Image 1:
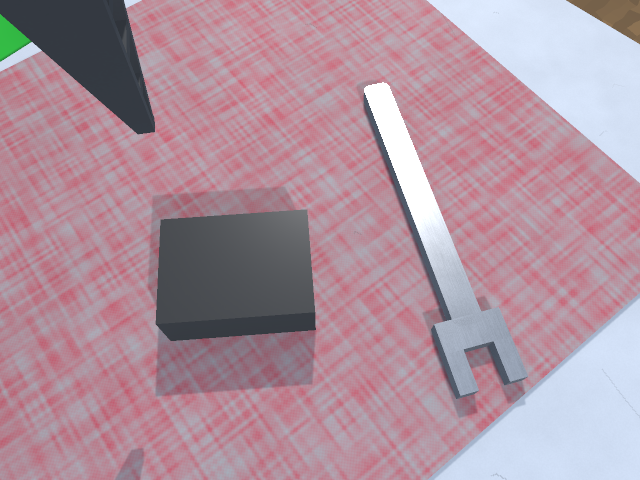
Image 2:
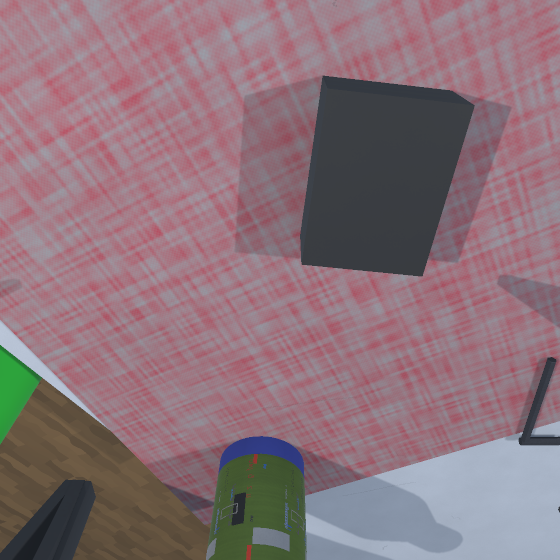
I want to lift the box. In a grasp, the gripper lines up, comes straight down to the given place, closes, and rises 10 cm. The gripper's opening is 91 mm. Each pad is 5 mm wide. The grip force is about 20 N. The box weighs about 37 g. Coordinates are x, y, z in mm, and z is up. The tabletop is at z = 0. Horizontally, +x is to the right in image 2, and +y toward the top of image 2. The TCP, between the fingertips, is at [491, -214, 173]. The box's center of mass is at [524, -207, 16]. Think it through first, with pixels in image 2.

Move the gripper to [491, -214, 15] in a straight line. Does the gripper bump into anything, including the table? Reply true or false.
Path of the gripper's tip: [327, 494] to [304, 193]
Height above the table: 173 mm to 15 mm
After 142 mm, a finger hits the box at [410, 204].
Answer: true
